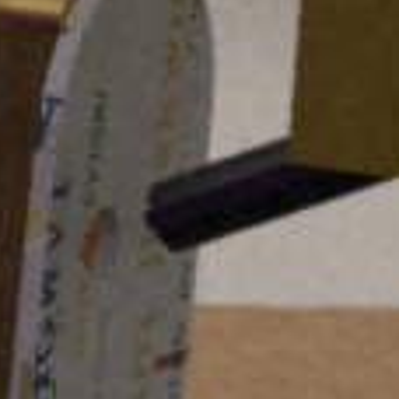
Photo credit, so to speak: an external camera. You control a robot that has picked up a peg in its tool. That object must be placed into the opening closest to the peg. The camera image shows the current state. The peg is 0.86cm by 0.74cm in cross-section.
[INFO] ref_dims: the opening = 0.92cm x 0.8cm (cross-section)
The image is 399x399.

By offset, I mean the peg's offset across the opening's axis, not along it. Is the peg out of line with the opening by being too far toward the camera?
Yes
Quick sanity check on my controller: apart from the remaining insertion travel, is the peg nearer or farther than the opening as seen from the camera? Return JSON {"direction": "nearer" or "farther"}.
{"direction": "nearer"}
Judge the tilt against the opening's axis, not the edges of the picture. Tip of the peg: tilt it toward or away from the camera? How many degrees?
Toward, 7°
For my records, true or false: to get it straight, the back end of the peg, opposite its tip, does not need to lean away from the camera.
False
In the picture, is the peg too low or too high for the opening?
It's too high in the picture.
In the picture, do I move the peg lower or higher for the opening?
Move it lower in the picture.
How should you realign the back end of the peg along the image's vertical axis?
Tilt it down
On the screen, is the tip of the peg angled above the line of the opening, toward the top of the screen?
No
